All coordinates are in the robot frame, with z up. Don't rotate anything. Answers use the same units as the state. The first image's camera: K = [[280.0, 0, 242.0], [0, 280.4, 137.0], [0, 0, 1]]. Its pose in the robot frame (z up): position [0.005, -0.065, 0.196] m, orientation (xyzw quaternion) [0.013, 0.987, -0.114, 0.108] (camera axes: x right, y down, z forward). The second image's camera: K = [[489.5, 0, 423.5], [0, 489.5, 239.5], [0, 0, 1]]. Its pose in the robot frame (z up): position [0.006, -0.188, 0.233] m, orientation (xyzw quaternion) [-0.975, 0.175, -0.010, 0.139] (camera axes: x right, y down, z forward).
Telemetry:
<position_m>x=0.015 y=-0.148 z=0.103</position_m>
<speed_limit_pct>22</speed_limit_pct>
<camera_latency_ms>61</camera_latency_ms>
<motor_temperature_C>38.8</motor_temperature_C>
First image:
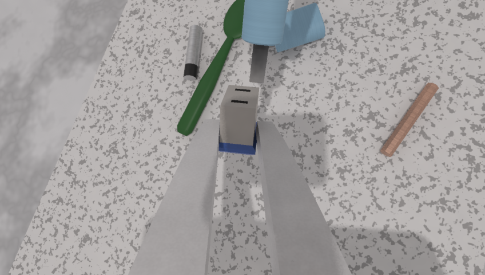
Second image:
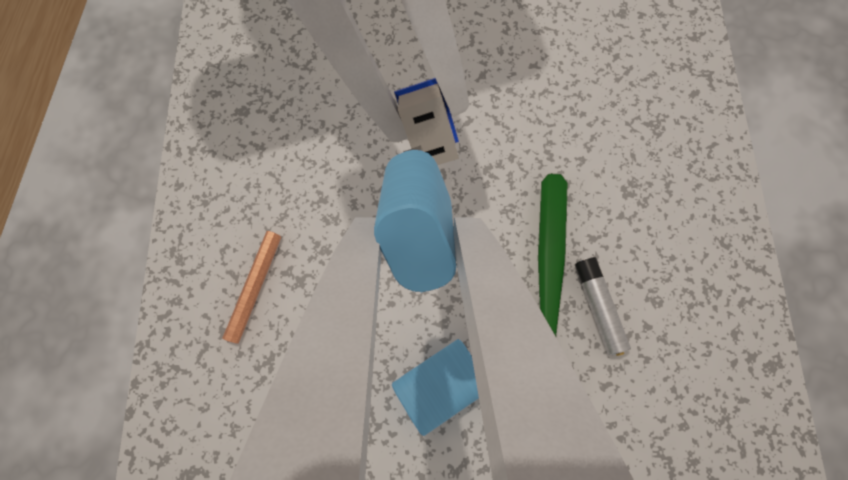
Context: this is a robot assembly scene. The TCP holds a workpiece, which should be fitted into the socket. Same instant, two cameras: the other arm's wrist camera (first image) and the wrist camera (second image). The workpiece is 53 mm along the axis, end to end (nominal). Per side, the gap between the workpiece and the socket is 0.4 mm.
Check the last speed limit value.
22%
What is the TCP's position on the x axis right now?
0.015
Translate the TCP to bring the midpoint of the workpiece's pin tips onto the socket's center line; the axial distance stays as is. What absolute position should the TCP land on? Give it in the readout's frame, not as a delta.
x=0.020 y=-0.144 z=0.109
